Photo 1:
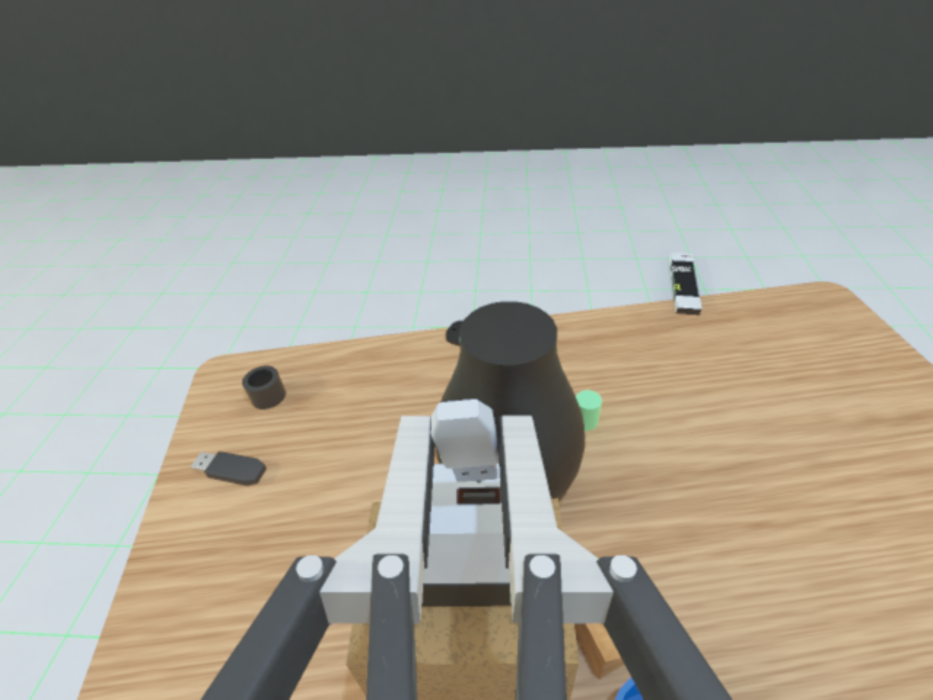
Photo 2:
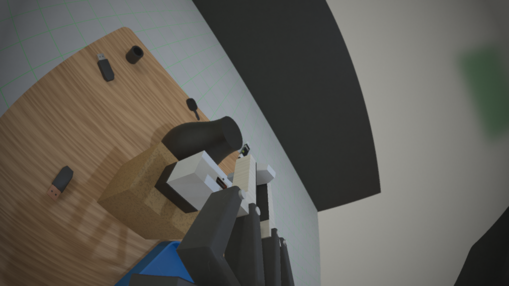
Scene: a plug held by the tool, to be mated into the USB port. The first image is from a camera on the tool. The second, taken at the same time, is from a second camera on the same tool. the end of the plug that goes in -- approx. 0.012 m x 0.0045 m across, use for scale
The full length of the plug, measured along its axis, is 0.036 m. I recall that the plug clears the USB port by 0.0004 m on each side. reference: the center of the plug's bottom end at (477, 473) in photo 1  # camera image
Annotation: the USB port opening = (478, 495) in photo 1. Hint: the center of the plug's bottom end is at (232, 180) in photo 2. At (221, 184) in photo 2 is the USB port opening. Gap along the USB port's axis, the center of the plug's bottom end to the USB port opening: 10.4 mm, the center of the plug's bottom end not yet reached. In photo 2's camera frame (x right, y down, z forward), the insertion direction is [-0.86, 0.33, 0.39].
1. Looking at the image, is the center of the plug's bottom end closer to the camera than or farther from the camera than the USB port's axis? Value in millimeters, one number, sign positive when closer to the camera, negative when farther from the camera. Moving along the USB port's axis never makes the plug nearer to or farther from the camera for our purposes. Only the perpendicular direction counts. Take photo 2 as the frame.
-0.5
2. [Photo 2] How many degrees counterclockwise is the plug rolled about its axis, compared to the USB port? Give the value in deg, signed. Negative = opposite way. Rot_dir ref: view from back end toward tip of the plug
1
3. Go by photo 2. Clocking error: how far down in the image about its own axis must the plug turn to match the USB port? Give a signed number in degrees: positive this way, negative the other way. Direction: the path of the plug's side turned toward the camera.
-1
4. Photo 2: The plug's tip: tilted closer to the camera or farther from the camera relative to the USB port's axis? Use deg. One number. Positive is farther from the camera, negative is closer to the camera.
11
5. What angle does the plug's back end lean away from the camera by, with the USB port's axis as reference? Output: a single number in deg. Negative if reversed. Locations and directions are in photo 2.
-11
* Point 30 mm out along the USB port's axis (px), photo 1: (473, 433)
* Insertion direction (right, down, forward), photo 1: [0.06, 0.73, 0.68]
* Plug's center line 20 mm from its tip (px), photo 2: (252, 175)
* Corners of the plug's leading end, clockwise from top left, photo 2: (228, 173), (237, 182), (236, 187), (226, 178)
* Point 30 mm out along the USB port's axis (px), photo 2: (254, 174)
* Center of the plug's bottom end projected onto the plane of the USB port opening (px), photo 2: (221, 183)
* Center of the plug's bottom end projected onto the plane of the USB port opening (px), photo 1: (478, 493)
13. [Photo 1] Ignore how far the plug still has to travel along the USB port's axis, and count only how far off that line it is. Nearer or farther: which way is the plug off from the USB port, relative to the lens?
Farther
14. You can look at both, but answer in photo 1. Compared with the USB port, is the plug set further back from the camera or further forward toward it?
Further back
